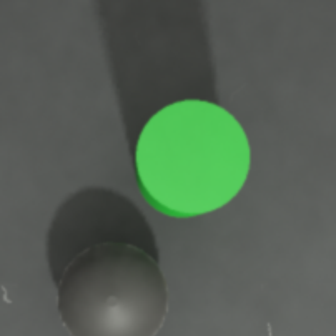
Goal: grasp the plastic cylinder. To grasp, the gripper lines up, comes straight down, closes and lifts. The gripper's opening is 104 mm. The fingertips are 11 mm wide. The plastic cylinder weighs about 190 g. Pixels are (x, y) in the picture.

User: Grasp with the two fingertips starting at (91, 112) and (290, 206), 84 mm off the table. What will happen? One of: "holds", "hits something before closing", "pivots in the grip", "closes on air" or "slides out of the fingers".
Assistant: holds
